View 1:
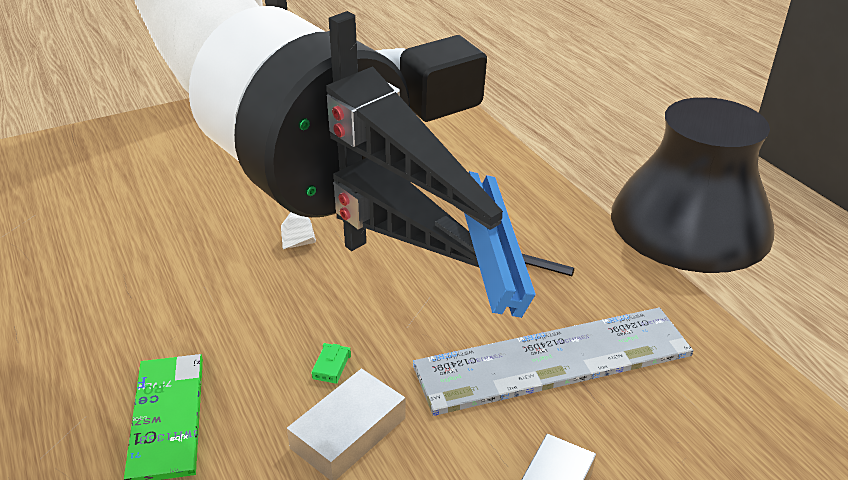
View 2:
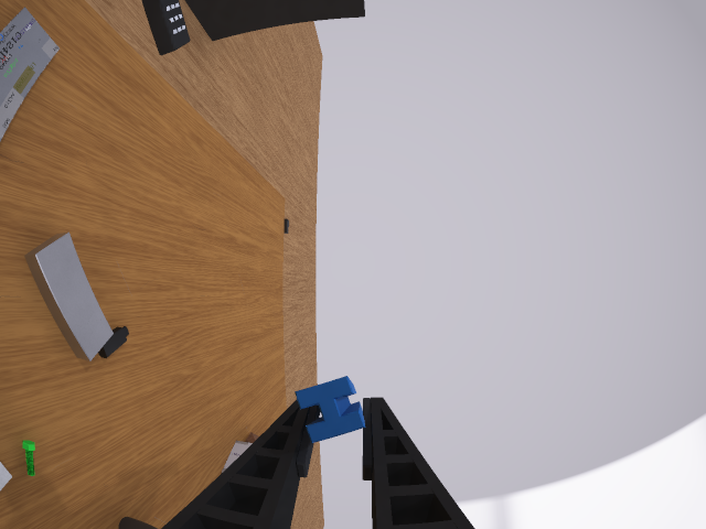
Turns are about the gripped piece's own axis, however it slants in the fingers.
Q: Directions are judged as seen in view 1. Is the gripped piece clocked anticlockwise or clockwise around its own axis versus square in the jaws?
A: Clockwise

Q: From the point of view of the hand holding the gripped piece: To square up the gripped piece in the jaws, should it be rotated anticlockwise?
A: No

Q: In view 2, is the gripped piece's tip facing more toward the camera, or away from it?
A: Away
